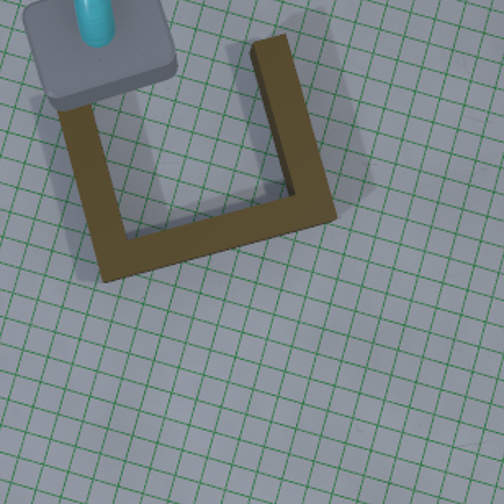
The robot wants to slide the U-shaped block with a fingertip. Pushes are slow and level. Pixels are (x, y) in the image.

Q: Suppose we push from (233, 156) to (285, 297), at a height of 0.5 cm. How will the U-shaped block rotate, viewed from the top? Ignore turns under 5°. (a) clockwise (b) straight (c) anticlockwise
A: a
